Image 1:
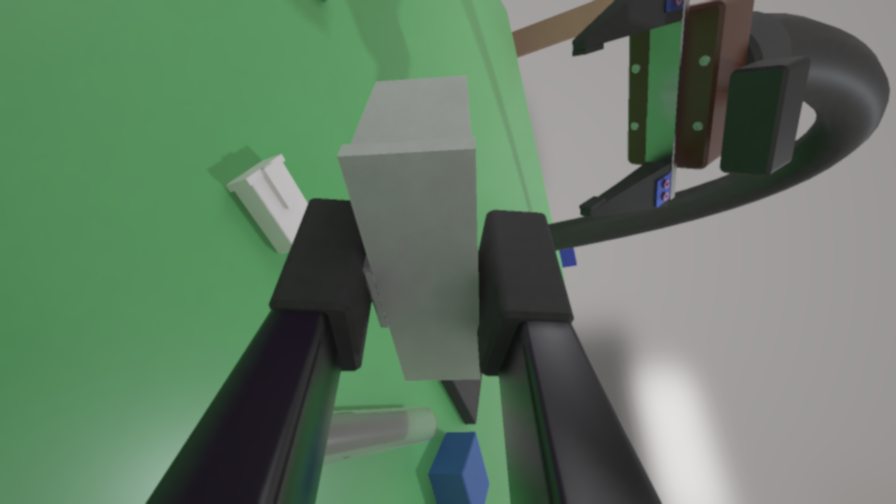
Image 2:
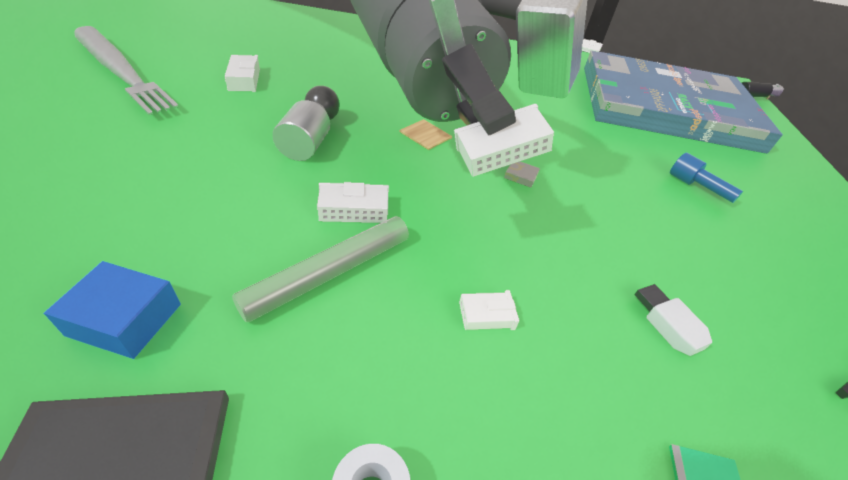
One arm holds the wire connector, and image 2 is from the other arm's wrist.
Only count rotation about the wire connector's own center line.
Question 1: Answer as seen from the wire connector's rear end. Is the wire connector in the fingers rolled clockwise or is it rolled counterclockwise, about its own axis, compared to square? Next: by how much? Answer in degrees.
9° counterclockwise

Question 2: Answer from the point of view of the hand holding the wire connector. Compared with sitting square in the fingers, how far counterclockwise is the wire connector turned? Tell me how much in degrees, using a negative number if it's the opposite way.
9

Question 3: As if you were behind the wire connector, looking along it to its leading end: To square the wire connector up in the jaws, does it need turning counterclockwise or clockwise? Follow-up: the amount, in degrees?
9° clockwise

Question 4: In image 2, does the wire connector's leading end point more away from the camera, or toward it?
Toward

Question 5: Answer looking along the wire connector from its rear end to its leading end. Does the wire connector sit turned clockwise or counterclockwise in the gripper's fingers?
Counterclockwise
